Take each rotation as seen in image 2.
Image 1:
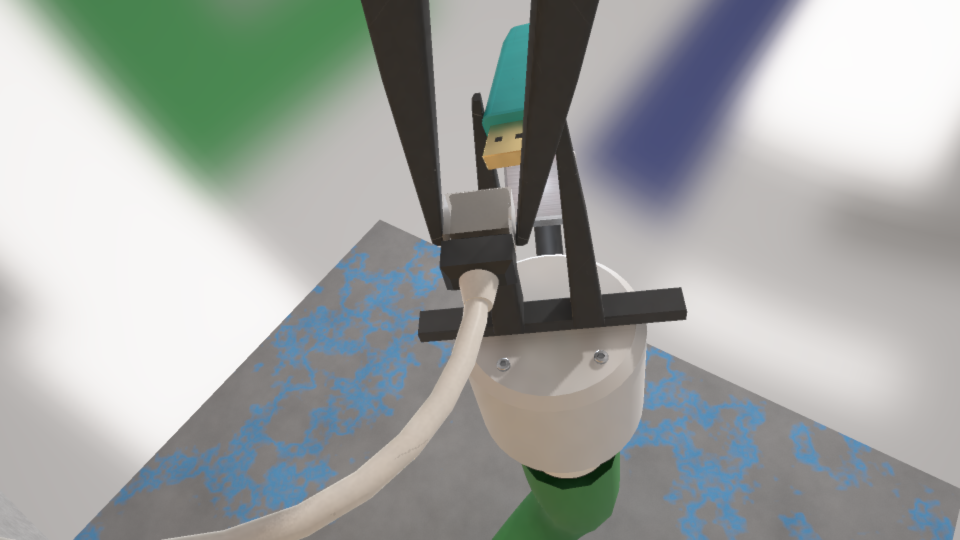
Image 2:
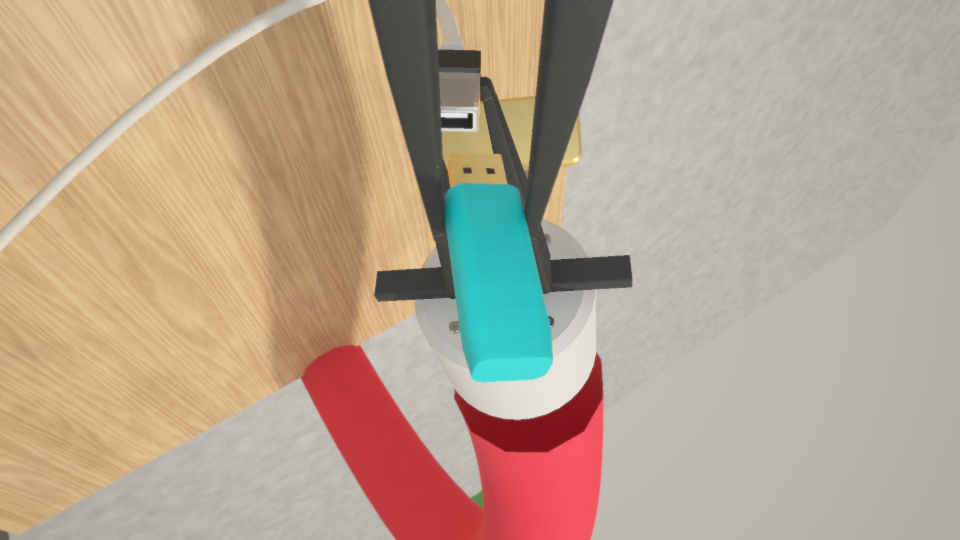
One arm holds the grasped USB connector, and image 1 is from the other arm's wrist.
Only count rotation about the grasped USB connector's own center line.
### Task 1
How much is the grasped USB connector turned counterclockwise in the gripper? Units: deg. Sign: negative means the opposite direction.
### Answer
-10
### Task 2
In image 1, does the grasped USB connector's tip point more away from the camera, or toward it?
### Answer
Toward
